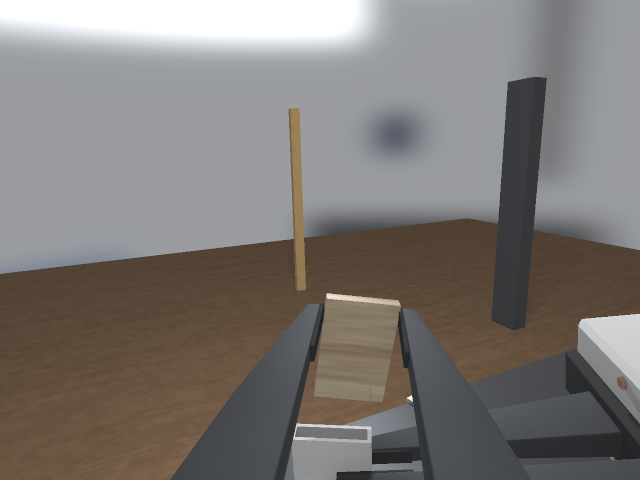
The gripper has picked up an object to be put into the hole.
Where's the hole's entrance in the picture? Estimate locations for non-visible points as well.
(331, 433)

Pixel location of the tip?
(347, 395)

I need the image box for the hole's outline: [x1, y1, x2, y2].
[294, 426, 367, 440]

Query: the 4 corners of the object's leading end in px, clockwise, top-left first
(314, 388), (380, 394), (382, 402), (314, 396)

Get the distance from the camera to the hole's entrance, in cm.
18.7 cm

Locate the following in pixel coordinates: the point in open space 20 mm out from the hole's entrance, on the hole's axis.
(329, 392)

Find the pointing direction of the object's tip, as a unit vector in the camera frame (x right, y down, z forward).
[-0.11, 0.94, 0.33]

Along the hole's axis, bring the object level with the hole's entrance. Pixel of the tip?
(348, 417)

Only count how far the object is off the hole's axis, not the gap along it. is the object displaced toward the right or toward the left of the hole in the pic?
toward the right

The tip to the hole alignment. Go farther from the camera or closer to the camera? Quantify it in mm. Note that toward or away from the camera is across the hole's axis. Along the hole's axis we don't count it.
closer, 8.8 mm

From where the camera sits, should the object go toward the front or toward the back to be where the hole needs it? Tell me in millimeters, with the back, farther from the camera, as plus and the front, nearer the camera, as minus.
-8.8 mm

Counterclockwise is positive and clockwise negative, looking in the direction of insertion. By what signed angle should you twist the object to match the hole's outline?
-6°

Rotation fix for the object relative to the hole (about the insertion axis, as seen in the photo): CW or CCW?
CW

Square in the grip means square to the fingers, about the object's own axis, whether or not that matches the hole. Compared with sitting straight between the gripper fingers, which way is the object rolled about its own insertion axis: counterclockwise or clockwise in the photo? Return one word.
counterclockwise

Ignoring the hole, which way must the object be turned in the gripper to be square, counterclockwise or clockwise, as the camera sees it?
It must be turned clockwise in the gripper.

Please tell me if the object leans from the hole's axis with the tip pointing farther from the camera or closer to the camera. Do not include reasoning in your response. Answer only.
farther

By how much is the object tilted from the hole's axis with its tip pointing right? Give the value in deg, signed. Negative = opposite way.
-9

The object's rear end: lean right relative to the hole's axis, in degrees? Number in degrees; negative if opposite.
+9
